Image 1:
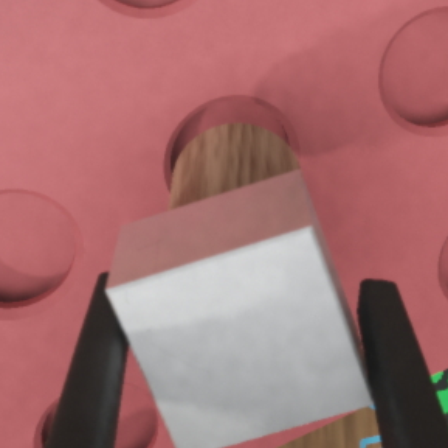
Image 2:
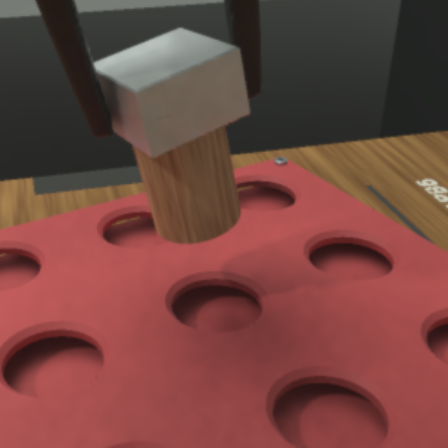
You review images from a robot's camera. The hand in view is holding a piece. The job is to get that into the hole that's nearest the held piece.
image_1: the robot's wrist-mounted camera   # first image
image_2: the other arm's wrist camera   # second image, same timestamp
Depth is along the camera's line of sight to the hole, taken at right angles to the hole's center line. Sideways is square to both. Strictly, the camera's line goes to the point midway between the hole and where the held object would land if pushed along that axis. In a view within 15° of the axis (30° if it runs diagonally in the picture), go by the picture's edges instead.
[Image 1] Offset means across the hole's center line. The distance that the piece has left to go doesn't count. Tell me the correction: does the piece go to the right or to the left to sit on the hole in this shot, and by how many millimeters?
To the right, 1.5 millimeters
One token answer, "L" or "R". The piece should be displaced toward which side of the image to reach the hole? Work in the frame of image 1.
R
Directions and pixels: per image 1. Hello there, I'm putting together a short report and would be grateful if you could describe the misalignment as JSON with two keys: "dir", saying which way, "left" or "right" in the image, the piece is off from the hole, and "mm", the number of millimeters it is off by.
{"dir": "left", "mm": 1.5}
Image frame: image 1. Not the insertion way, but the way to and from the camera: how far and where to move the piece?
8.7 mm farther from the camera
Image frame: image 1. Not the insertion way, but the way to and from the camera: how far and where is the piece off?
8.7 mm too close to the camera
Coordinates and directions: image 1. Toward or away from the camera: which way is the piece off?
Toward the camera
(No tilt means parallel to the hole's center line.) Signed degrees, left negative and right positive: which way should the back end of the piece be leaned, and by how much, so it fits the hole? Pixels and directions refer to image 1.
+11°
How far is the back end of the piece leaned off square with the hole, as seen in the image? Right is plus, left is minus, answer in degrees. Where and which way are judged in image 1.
-11°
